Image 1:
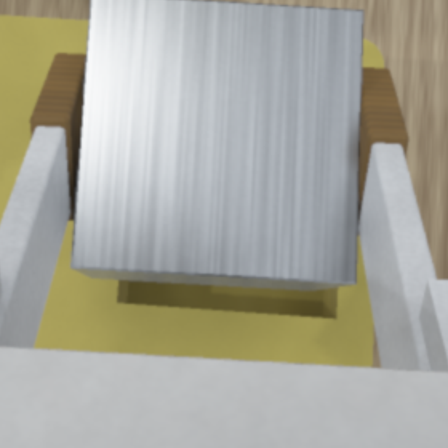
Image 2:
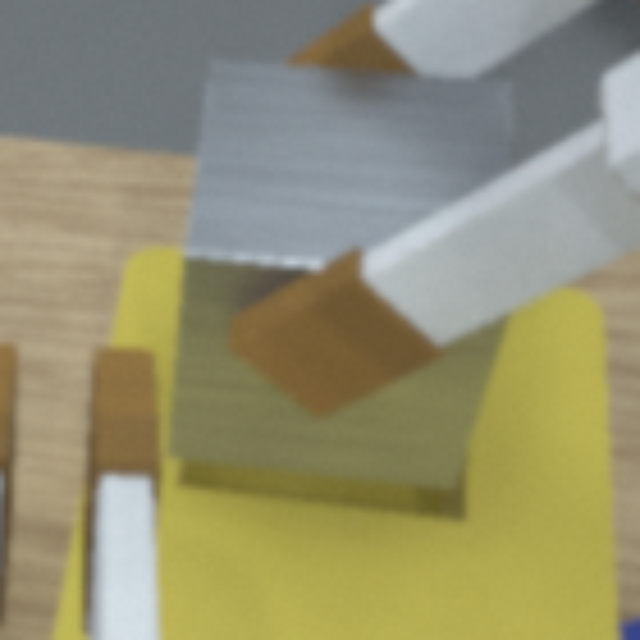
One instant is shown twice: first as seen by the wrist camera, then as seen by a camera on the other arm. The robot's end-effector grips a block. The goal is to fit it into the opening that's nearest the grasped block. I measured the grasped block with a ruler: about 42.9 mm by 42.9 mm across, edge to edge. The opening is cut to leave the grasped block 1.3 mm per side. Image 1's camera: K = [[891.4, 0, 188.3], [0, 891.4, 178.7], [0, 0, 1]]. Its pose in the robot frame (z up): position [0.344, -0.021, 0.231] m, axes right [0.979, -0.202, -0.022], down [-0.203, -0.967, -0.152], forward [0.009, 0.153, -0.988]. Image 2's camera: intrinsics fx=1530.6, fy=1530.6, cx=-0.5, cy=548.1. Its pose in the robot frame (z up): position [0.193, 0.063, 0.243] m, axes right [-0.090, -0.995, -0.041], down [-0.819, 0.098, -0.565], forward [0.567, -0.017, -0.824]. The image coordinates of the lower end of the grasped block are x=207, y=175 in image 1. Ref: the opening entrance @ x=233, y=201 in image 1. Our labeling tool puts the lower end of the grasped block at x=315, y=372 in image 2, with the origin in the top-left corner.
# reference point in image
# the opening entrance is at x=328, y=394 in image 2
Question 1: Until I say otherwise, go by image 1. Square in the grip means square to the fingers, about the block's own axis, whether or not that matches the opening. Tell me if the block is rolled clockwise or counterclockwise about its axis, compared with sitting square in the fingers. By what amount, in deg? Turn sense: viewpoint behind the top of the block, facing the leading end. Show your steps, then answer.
Across its leading end, its midline runs from x=99, y=169 to x=315, y=182
Square in the fingers, that would run from x=99, y=169 to x=315, y=182
So it's rolled about 0°
Answer: 0 degrees

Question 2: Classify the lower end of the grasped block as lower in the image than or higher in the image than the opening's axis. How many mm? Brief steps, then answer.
Leading end at x=207, y=175, opening at x=233, y=201
Gap along the axis ≈ 11.5 mm
Pushed straight in, it lands at x=207, y=184
Its miss has a component of 17.6 px up in the image
Scale that way ≈ 4.7 px/mm
Offset = 17.6 / 4.7 = 3.7 mm
Answer: Higher, 3.7 mm

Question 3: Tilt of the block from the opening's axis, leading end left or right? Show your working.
Leading end at x=207, y=175
30 mm back along its center line: x=216, y=148
If it were straight, that would be at x=207, y=147
The difference has a component of 9.5 px right
At about 6.06 px/mm, that's 9.5 / 6.06 = 1.6 mm
Its top leans asin(1.6 / 30) = 3° that way, so its leading end points left
Answer: Left

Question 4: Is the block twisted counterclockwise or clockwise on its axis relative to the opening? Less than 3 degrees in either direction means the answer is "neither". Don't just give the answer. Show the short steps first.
Across its leading end, its midline runs from x=99, y=169 to x=315, y=182
Matched to the opening, that would run from x=99, y=167 to x=314, y=184
So it's rolled about 1° counterclockwise
Answer: neither
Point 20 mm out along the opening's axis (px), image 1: x=236, y=188
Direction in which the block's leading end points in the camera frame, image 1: [-0.03, 0.15, 0.99]
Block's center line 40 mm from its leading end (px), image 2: x=353, y=170
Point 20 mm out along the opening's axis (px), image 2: x=346, y=311
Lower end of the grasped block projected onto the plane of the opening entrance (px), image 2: x=306, y=418
